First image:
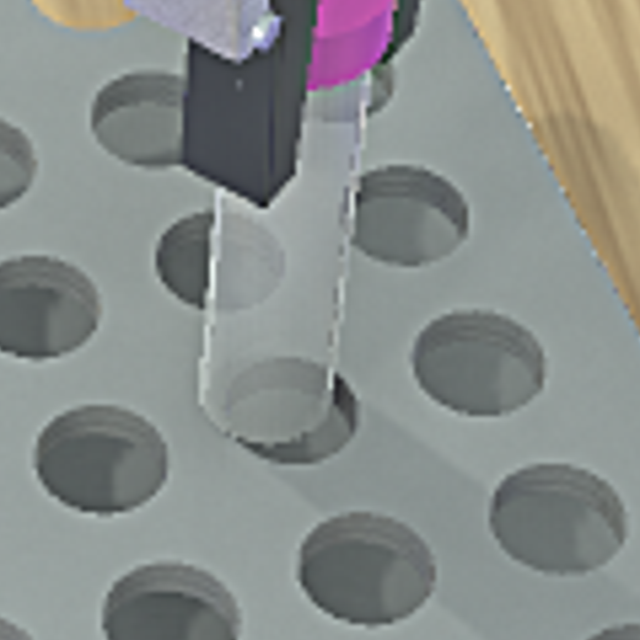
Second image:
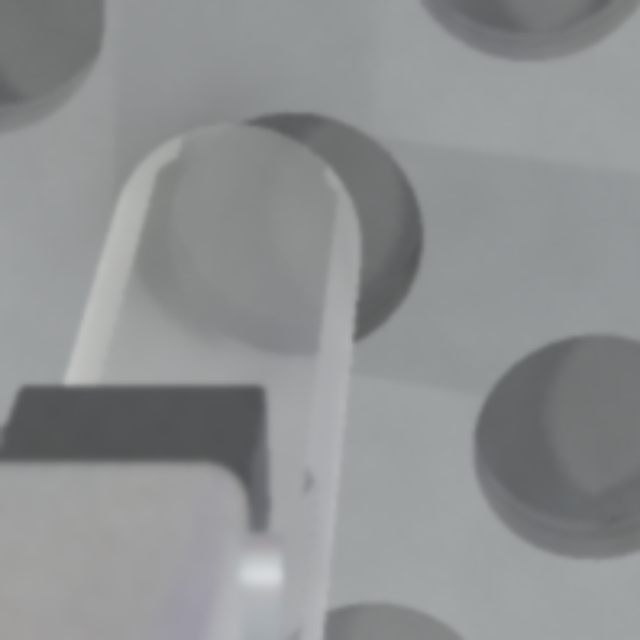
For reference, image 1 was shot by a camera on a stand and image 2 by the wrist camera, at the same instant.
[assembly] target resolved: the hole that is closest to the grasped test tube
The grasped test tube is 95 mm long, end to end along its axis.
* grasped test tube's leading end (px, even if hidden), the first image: (265, 395)
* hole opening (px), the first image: (291, 410)
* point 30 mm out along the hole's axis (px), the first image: (309, 287)
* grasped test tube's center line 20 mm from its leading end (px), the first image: (273, 315)
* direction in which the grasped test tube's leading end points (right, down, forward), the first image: [0.06, 0.58, 0.81]
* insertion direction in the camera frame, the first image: [0.04, 0.59, 0.81]
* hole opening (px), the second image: (296, 236)
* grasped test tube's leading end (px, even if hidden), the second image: (237, 239)
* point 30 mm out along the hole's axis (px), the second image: (277, 387)
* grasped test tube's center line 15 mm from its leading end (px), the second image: (223, 315)
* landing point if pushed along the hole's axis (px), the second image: (238, 237)
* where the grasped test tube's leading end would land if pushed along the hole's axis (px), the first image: (265, 397)
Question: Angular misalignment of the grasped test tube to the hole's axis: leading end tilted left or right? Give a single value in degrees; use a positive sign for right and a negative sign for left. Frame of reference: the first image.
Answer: +1
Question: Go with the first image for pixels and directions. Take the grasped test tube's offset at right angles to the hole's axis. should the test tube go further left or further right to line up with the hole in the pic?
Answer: further right
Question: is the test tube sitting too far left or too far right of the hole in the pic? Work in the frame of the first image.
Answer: too far left
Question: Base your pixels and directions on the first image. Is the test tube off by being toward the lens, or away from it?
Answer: Away from the lens, 1.8 mm.
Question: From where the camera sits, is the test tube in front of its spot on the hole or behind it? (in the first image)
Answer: behind
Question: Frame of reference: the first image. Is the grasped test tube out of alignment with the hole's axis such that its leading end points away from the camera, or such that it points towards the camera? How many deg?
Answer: away, 1 deg
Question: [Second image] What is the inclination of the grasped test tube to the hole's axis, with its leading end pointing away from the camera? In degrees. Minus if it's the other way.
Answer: -1
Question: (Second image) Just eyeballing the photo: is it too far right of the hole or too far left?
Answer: It's too far left.
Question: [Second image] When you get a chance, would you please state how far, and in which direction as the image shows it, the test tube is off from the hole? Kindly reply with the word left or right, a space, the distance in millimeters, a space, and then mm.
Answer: left 4.4 mm
